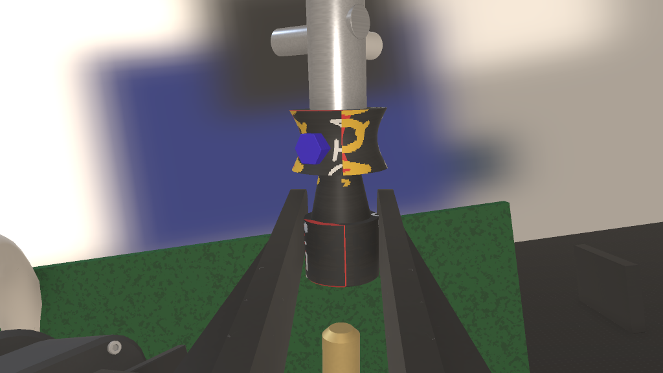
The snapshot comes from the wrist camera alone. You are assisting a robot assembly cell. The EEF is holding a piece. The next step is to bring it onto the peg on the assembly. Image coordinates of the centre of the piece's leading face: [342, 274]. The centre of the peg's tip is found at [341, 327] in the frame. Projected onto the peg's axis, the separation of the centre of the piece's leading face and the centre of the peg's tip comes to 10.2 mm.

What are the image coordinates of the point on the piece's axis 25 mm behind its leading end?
[339, 152]
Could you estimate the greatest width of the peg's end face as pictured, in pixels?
24
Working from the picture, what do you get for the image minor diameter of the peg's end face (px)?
11
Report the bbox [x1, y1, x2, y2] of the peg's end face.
[328, 322, 353, 333]
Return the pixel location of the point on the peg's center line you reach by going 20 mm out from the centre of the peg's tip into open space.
[340, 232]
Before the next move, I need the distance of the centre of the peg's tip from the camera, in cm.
11.2 cm
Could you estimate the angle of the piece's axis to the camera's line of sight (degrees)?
70.4
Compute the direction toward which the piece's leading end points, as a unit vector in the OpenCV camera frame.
[0.03, 0.98, 0.18]
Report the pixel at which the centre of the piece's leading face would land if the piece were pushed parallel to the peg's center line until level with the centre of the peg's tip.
[342, 320]
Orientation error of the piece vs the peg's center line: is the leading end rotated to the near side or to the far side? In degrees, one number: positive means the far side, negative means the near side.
-1.3
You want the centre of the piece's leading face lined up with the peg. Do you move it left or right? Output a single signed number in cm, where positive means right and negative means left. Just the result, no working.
-0.03
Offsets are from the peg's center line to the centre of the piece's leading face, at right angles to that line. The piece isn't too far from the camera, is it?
Yes, it is.
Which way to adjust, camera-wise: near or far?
Near.
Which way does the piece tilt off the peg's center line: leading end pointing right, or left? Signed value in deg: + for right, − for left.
1.2
